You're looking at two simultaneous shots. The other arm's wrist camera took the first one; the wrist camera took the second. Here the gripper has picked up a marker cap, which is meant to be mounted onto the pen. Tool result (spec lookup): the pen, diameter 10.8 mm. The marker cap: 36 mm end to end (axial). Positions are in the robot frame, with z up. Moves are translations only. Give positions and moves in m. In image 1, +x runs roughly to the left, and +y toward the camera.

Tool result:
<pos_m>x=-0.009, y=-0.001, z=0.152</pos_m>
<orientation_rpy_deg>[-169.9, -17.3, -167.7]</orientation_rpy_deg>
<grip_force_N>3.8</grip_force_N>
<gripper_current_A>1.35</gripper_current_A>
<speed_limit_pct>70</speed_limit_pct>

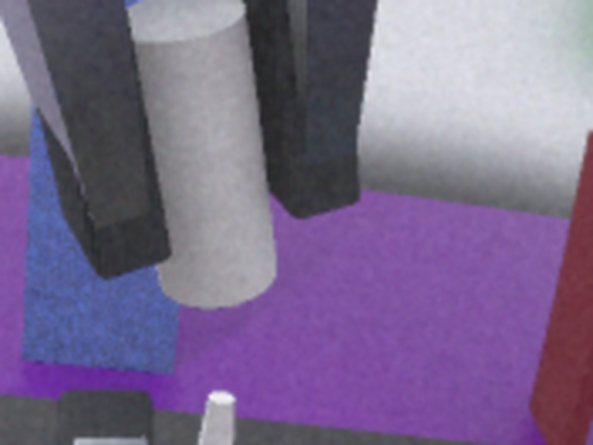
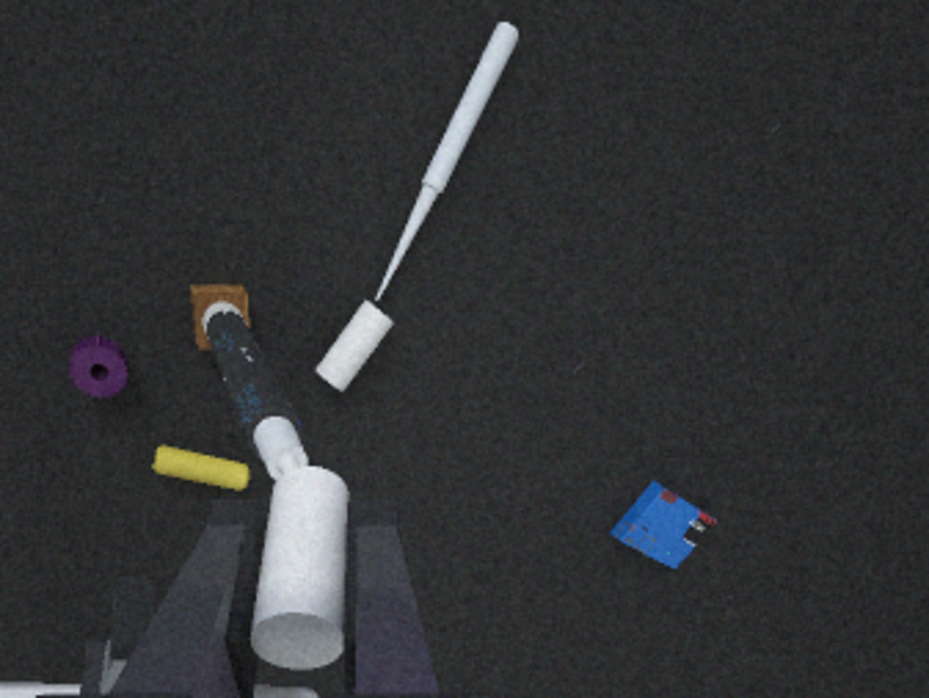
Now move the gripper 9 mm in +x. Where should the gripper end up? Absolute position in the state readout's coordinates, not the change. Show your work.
Now at x=-0.009, y=-0.001, z=0.152
Move by x=0.009, y=0.000, z=0.000
x: -0.009 + 0.009 = 0.000
y: -0.001 + 0.000 = -0.001
z: 0.152 + 0.000 = 0.152
So: x=0.000, y=-0.001, z=0.152

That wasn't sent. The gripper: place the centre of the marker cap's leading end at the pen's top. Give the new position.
x=-0.010, y=0.005, z=0.137
